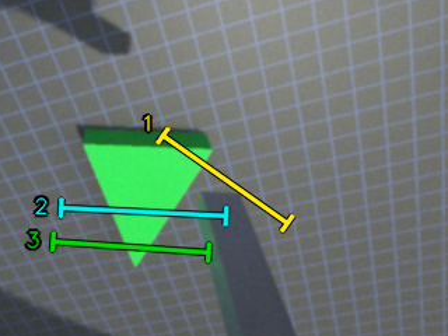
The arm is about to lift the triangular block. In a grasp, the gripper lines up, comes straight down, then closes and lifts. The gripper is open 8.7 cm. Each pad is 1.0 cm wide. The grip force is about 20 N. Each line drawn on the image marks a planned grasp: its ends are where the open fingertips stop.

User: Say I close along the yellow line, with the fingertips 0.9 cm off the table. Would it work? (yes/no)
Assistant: no
